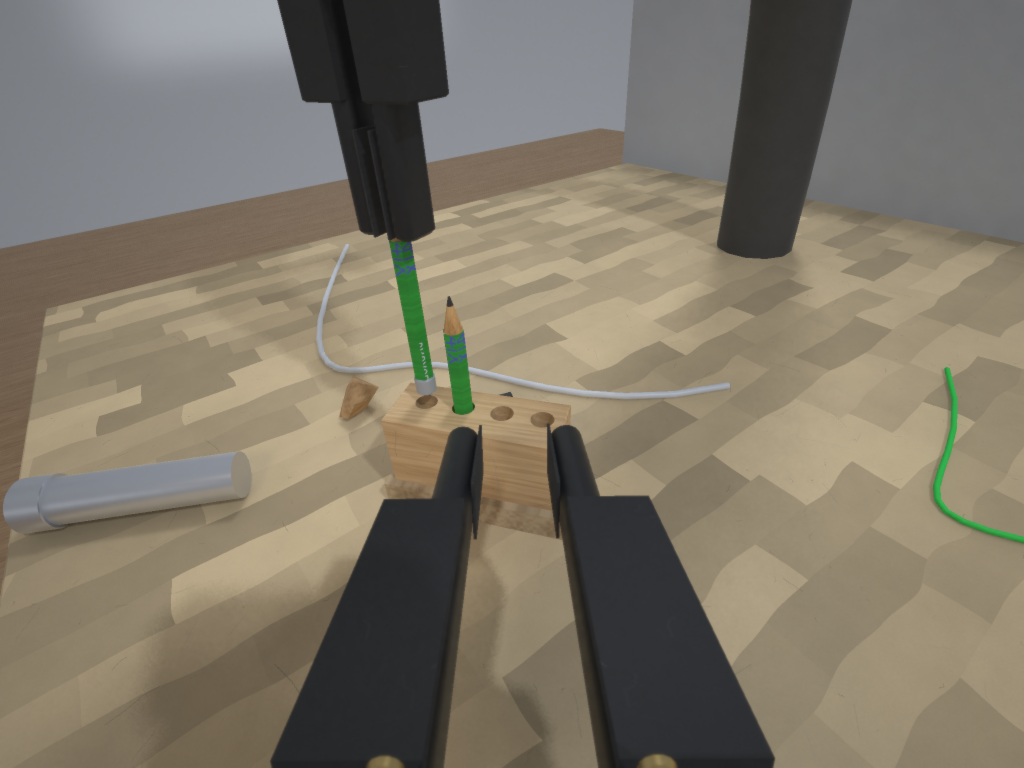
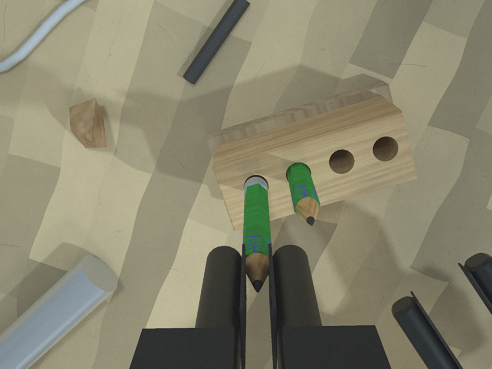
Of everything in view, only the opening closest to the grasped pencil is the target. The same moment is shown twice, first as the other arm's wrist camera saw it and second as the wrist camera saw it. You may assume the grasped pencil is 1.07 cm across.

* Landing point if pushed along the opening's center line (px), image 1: (428, 399)
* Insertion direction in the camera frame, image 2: [0.01, -0.31, 0.95]
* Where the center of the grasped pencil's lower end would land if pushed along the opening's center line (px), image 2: (255, 183)
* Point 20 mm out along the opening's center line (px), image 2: (256, 201)
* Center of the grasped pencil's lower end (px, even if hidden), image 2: (255, 187)
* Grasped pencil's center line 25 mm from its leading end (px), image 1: (419, 350)
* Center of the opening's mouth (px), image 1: (426, 401)
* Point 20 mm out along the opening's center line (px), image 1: (420, 370)
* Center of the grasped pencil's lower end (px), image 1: (426, 390)
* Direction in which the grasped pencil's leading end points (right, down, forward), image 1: [0.06, 0.82, 0.56]
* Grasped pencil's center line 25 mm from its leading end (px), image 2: (256, 205)
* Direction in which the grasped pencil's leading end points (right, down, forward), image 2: [0.01, -0.31, 0.95]
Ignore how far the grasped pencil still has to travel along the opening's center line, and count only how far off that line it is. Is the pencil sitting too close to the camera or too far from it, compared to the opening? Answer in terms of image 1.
Too far
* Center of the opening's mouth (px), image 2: (256, 186)
